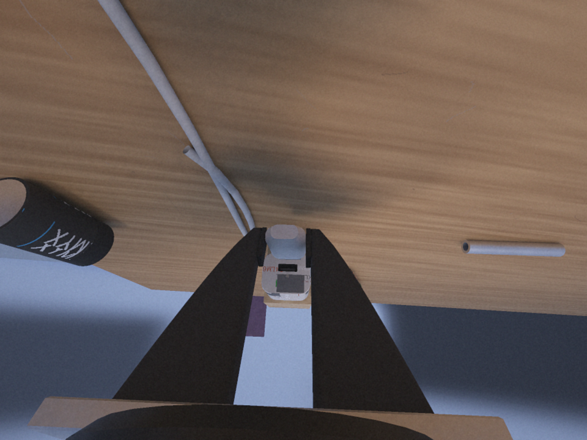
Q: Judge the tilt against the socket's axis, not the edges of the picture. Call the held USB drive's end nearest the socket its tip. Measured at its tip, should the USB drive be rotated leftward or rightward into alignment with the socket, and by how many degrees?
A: Leftward, 2°
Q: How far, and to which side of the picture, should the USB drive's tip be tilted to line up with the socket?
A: 2° to the left
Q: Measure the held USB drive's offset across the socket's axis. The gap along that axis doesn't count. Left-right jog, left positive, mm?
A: 2 mm
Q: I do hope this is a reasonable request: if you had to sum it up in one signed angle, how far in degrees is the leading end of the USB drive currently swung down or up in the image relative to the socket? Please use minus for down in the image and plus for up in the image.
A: +2°
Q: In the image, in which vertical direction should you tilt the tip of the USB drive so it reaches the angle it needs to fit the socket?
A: Down
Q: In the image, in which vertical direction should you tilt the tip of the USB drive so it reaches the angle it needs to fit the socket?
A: Down
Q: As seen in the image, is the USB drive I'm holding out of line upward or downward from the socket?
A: upward
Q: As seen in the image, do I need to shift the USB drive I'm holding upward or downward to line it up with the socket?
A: downward
